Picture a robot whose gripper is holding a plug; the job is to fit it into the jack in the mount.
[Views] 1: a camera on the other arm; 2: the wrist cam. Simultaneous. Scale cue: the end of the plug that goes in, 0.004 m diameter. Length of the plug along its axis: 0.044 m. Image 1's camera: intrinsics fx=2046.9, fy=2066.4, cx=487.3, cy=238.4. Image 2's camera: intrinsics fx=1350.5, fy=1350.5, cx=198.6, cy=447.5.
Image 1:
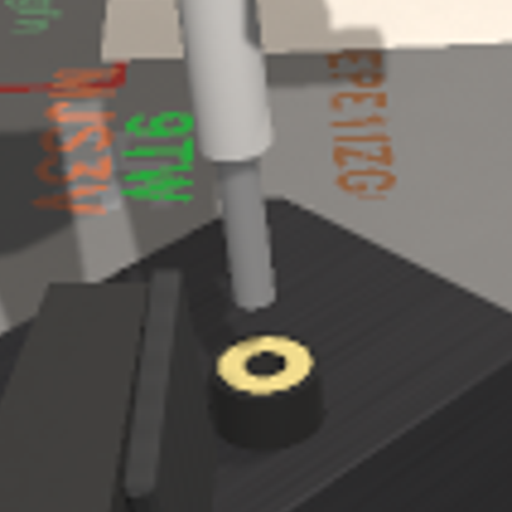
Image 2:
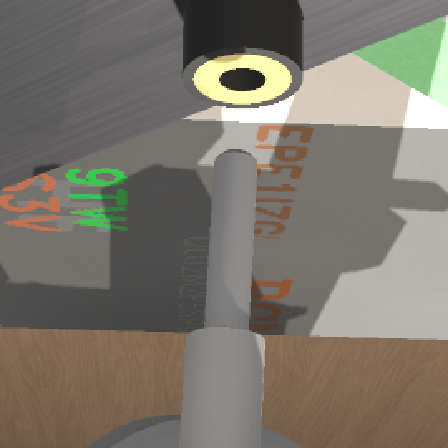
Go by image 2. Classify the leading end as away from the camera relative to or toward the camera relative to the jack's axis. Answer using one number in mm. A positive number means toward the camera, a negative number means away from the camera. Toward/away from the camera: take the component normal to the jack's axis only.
-0.2
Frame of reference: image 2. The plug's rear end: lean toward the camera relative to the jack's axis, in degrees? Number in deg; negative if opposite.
0
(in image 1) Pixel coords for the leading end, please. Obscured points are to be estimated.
(255, 302)
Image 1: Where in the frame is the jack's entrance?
(265, 364)
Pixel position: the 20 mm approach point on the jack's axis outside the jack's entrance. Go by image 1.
(252, 192)
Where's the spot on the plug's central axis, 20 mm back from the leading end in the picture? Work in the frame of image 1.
(232, 123)
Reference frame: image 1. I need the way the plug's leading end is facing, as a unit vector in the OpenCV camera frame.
[0.04, 0.84, 0.54]
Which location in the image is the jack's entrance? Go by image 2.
(242, 79)
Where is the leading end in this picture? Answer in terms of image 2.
(236, 155)
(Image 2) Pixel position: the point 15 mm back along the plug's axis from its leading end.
(227, 308)
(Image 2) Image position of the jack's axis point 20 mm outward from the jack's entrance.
(241, 279)
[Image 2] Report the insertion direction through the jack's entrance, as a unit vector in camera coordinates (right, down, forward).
[0.01, -0.97, 0.24]
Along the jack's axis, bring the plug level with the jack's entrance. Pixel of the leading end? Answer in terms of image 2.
(236, 80)
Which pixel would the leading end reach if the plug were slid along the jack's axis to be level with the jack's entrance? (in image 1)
(259, 366)
